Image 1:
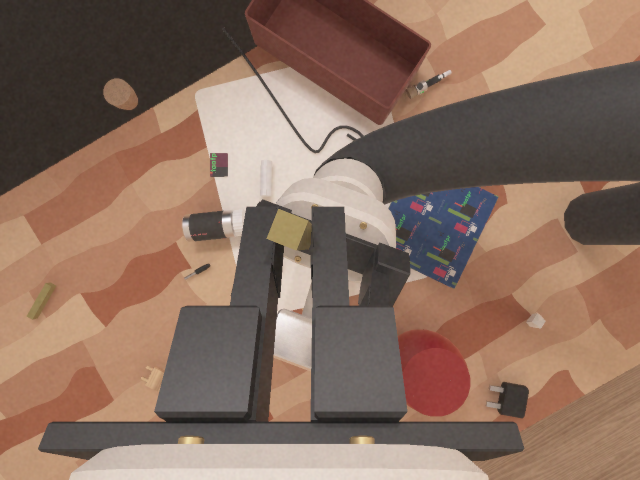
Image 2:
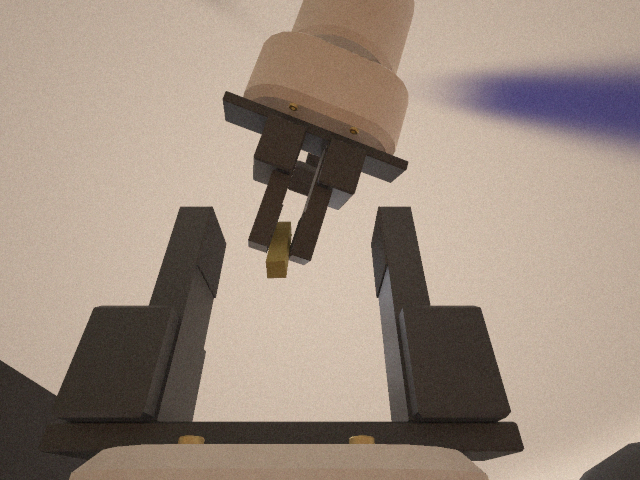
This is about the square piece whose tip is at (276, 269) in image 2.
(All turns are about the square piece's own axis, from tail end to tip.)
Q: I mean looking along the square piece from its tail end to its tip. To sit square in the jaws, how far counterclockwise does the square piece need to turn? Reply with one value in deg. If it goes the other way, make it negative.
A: 22
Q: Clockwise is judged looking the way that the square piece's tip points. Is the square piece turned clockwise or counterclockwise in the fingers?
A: Clockwise
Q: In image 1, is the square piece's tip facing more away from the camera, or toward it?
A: Away
